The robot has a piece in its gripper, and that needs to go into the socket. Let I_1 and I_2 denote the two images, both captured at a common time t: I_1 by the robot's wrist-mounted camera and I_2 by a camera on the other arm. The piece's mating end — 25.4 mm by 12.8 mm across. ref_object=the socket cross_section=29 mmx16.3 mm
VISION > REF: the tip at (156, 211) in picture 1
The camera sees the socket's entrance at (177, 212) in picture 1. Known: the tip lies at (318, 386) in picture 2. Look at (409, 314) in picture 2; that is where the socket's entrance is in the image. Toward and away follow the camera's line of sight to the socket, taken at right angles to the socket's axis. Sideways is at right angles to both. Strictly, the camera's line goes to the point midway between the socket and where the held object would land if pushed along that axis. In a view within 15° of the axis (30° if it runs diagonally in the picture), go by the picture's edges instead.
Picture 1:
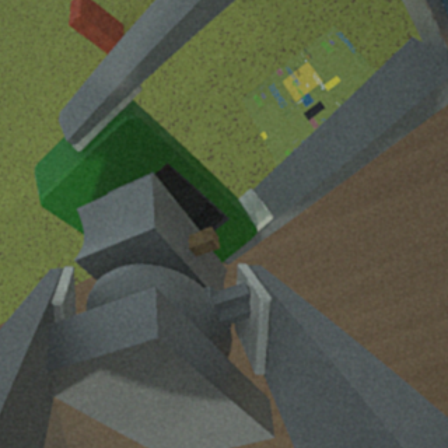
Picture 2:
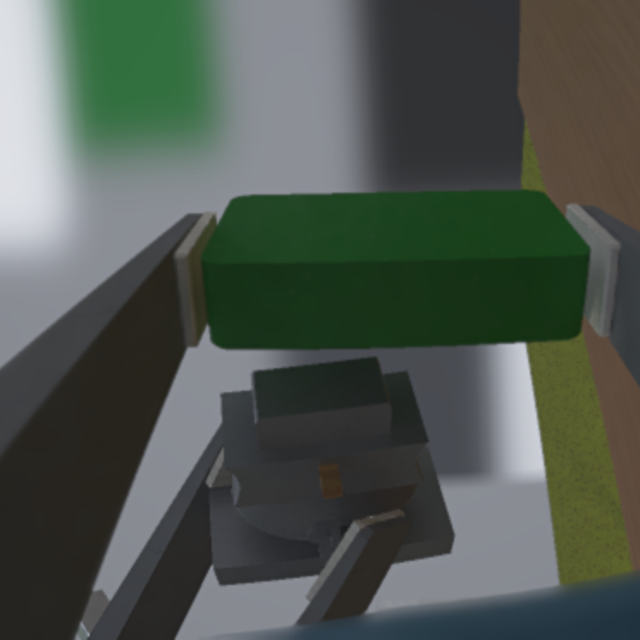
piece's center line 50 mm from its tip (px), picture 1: (166, 397)
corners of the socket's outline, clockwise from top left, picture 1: (123, 205), (167, 166), (226, 219), (185, 252)
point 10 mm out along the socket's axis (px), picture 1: (187, 233)
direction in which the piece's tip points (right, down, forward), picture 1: [-0.01, -0.81, 0.58]
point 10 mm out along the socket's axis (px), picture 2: (408, 361)
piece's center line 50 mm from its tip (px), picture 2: (327, 518)
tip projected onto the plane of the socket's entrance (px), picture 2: (315, 318)
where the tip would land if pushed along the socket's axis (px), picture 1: (141, 179)
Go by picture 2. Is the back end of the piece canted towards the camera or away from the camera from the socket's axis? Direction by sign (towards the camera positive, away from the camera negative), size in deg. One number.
-16
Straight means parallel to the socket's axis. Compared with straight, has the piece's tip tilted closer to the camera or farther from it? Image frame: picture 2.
Closer to the camera.
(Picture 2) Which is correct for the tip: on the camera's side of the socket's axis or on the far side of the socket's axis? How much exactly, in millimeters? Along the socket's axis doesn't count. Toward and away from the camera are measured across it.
camera's side, 0.8 mm
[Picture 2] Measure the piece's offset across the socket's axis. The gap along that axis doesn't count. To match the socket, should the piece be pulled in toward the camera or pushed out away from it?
Pushed out
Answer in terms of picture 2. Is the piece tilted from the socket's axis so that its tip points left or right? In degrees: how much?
right, 1°
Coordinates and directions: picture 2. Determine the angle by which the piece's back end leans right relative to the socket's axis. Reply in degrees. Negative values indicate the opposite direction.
-1
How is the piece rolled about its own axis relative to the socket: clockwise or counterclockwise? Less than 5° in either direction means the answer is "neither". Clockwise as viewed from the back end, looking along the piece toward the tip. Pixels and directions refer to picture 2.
clockwise
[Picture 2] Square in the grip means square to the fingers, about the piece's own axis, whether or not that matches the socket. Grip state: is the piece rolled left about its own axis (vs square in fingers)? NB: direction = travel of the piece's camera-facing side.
yes
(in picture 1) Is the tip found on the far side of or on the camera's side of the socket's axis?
camera's side
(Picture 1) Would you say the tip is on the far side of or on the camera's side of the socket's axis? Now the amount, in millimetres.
camera's side, 16.2 mm
